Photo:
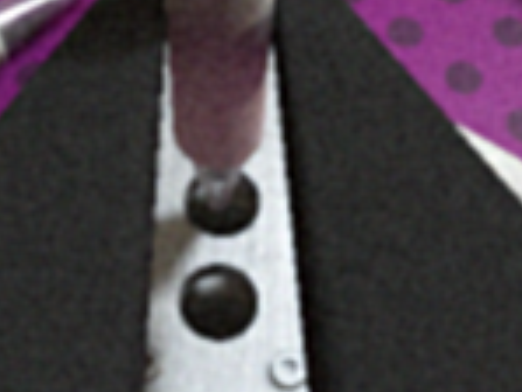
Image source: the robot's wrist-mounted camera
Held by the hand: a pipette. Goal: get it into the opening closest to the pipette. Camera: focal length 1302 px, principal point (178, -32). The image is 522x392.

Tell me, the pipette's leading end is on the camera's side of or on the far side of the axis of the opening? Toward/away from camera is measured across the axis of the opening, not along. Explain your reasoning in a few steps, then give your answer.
Tip at (217, 204), opening at (222, 201)
Gap along the axis ≈ 1.1 mm
Pushed straight in, it lands at (217, 207)
Its miss has a component of 5.6 px towards the camera
Scale that way ≈ 5.72 px/mm
Offset = 5.6 / 5.72 = 1.0 mm
Final answer: Camera's side
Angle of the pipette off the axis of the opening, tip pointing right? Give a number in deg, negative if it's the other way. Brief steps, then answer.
Tip at (217, 204)
50 mm back along its center line: (218, 39)
If it were straight, that would be at (218, 39)
The difference has a component of 0.0 px right
At about 7.76 px/mm, that's 0.0 / 7.76 = 0.0 mm
Its rear end leans asin(0.0 / 50) = 0° that way
Final answer: 0
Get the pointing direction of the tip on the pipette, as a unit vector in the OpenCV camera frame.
[0.02, 0.57, 0.82]
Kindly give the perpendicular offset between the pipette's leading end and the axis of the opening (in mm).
1.2 mm
